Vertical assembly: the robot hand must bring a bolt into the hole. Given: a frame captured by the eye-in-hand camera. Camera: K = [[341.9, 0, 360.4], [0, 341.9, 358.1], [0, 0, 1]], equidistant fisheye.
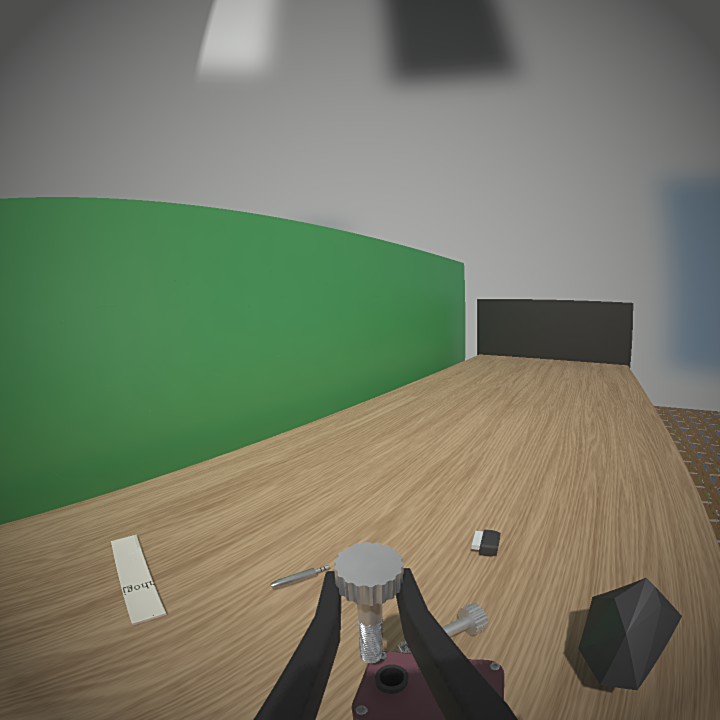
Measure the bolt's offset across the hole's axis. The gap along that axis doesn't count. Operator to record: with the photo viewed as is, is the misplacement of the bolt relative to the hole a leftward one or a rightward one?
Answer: Leftward
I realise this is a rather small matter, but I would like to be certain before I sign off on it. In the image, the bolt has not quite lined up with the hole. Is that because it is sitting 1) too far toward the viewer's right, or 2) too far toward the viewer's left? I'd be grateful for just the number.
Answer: 2
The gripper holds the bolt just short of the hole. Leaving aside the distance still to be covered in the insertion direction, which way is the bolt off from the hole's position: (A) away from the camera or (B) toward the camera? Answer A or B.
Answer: A
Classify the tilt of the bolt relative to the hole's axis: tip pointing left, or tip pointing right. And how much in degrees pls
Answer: 0°
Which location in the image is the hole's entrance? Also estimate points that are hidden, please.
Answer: [391, 676]
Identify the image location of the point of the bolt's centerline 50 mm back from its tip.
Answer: [369, 588]
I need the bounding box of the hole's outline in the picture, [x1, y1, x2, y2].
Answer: [379, 667, 404, 686]
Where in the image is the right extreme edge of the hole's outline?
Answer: [404, 676]
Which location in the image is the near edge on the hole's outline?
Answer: [391, 686]
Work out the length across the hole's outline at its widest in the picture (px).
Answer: 25 px
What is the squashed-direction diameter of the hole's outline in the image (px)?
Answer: 19 px
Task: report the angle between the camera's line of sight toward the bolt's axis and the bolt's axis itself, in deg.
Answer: 31°
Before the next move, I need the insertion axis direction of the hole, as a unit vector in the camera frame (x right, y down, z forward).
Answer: [0.03, 0.99, 0.15]
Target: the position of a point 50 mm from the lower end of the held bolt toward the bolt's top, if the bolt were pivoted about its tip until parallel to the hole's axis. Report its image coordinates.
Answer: [369, 588]
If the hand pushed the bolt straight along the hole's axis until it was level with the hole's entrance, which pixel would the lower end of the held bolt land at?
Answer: [371, 664]
